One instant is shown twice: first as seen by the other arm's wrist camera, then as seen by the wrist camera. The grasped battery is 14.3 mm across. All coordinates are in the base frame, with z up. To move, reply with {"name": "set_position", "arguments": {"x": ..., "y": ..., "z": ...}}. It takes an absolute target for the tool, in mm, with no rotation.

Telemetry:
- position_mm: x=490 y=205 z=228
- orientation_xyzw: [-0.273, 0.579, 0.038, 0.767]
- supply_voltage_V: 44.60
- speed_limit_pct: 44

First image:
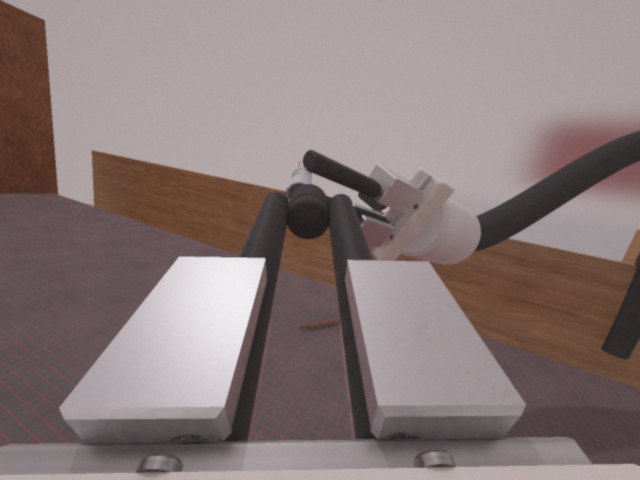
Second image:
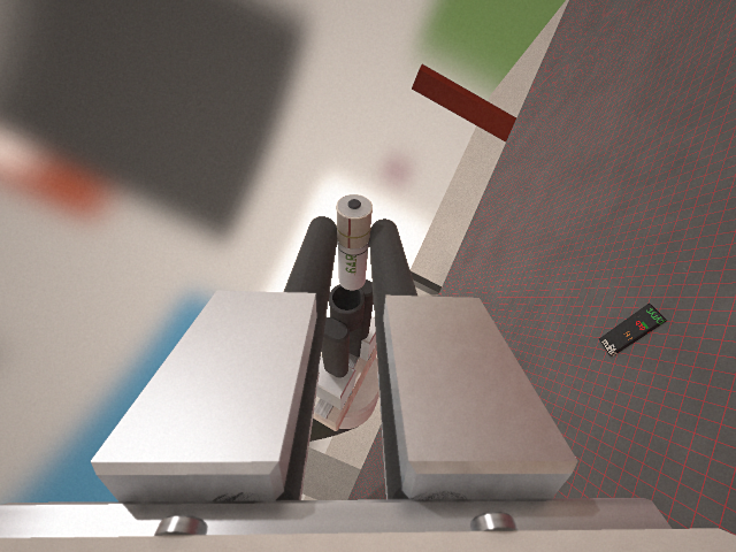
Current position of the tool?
x=490 y=205 z=228
